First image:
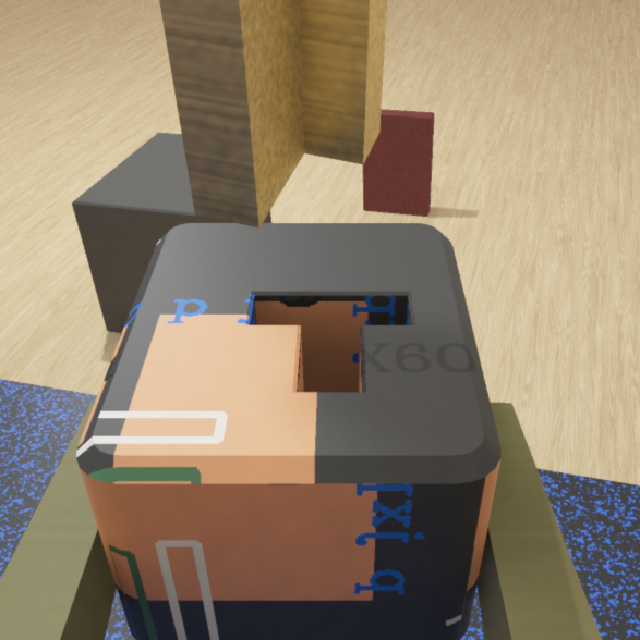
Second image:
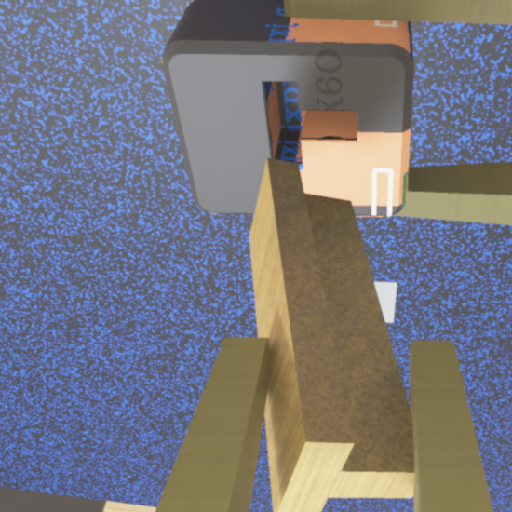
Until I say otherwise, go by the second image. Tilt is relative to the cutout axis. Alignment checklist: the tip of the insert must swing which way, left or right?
right

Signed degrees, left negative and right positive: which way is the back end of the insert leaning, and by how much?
+11°

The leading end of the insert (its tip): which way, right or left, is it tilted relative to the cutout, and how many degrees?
Left, 11°

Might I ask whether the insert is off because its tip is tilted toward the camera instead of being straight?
No

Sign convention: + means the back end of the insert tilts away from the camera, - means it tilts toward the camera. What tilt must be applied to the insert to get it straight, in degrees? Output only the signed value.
+3

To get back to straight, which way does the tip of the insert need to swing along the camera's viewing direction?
Toward the camera

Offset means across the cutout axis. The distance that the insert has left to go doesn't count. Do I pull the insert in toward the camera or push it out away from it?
Pull it in toward the camera, 5.9 mm.

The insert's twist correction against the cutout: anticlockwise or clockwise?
The twist correction is anticlockwise.

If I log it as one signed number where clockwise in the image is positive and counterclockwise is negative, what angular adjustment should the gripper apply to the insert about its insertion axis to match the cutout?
-17°
